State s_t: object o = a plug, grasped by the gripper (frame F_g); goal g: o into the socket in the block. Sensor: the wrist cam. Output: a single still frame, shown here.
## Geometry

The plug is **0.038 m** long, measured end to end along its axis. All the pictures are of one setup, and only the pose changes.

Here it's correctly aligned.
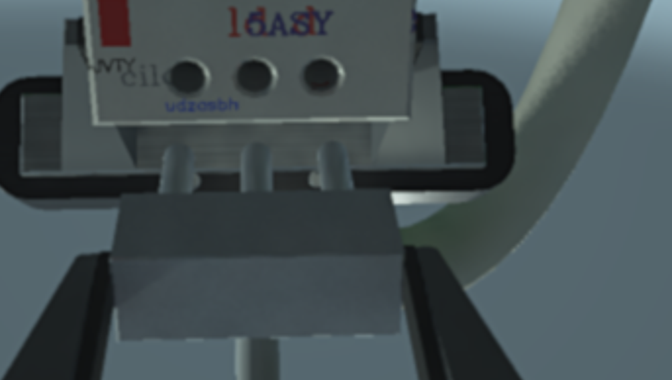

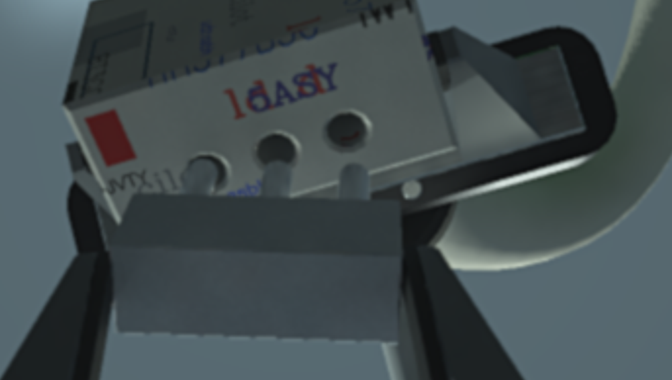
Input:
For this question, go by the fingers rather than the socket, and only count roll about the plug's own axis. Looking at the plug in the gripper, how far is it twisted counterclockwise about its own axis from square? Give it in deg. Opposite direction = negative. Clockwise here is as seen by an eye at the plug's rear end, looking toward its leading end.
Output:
0

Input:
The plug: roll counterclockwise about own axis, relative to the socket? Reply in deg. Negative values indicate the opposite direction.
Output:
-18

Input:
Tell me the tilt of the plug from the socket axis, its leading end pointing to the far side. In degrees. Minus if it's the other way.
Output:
8

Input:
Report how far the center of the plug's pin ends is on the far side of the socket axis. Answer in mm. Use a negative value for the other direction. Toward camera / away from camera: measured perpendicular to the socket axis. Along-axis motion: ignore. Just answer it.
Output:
0.2

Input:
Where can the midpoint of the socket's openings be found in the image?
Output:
x=276, y=152

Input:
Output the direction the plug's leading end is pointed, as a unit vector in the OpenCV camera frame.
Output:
[0.07, -0.36, 0.93]

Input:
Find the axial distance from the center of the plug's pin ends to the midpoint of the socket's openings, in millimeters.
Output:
6.4

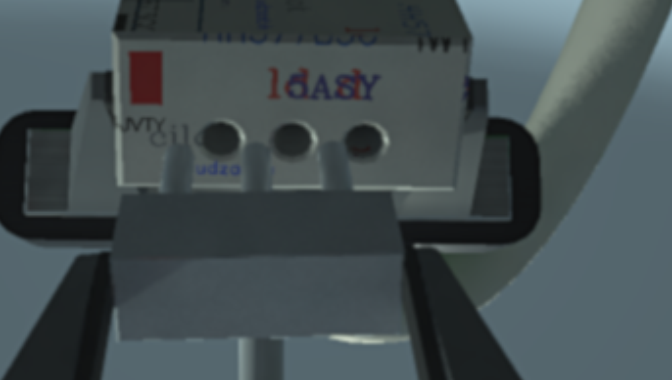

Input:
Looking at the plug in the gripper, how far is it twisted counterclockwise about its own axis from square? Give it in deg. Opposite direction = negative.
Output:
0

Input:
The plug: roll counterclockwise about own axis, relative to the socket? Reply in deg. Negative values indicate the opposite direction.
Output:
2

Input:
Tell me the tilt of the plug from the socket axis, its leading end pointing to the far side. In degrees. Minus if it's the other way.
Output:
0

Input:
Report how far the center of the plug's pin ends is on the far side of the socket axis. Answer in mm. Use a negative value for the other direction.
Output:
-4.0

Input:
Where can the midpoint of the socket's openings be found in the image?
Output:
x=293, y=141

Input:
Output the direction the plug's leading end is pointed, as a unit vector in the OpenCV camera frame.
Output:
[-0.04, -0.45, 0.89]

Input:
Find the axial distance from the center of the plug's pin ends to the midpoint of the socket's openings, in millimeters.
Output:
11.3

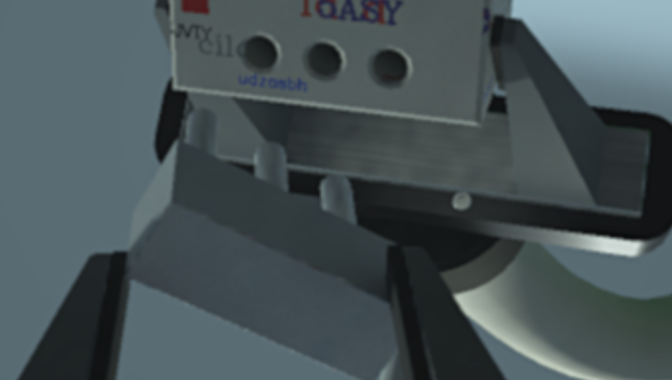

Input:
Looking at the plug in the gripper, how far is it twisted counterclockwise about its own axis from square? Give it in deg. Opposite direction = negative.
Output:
-30

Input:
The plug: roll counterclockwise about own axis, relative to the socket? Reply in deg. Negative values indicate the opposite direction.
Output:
-30

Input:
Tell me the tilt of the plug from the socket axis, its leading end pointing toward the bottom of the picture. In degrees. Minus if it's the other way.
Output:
-3

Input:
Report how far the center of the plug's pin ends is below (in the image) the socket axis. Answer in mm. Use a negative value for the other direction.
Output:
4.2

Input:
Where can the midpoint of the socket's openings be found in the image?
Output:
x=323, y=60

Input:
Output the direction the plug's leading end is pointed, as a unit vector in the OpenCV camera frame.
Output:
[-0.04, -0.45, 0.89]

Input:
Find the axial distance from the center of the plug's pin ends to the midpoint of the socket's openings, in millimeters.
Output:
31.2

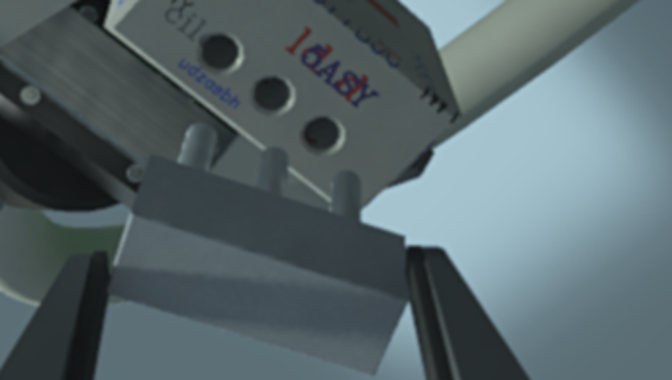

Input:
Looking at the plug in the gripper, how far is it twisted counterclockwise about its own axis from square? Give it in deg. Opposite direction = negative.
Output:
-19

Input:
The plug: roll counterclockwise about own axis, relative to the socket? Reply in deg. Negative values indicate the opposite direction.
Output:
24

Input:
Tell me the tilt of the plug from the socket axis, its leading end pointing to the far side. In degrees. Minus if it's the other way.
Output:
2

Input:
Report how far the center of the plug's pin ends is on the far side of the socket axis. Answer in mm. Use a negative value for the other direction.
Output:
0.3

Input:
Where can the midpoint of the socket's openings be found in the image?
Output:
x=272, y=95

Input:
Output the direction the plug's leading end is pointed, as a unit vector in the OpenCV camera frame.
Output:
[0.05, -0.43, 0.90]

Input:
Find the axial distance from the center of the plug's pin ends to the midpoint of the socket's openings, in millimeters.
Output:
22.6
